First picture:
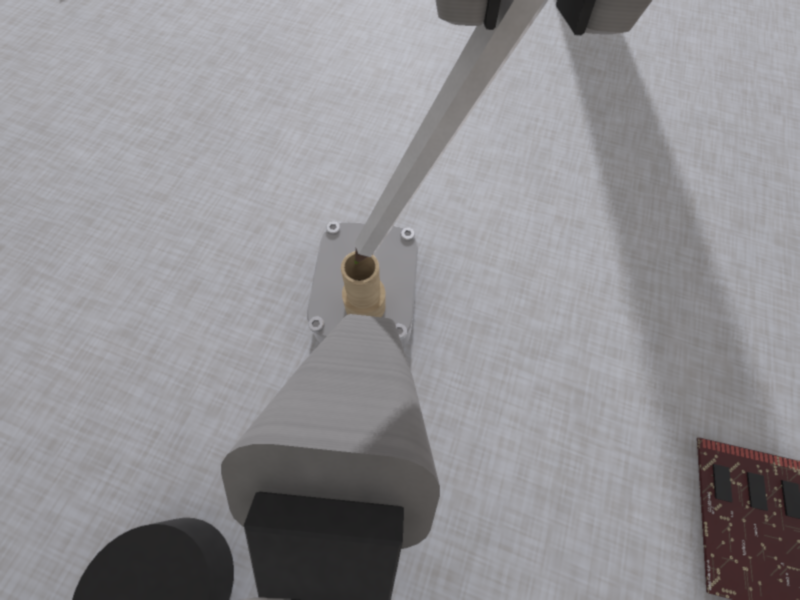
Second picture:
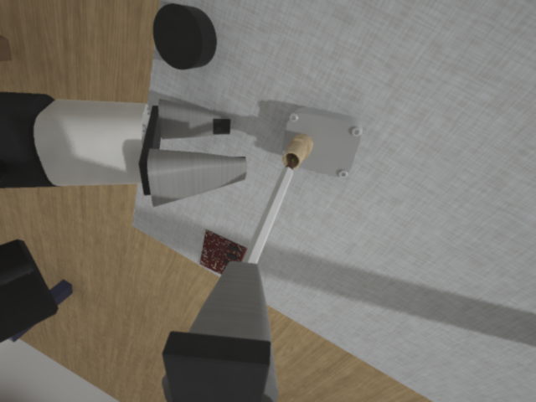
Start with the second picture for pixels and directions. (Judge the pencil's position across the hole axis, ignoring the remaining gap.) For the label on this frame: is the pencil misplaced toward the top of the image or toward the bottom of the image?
Top
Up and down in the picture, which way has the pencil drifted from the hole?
Up
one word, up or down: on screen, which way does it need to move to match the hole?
down
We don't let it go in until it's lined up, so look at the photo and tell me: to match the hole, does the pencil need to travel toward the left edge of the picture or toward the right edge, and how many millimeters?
Toward the left edge, 1.5 mm
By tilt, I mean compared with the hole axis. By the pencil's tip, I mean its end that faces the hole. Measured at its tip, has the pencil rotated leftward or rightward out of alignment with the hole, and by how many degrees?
Rightward, 2°
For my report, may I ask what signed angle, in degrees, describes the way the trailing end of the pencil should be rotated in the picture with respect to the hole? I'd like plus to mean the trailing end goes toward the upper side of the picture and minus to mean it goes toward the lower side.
+20°
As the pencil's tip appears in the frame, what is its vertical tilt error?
Tip tilted up
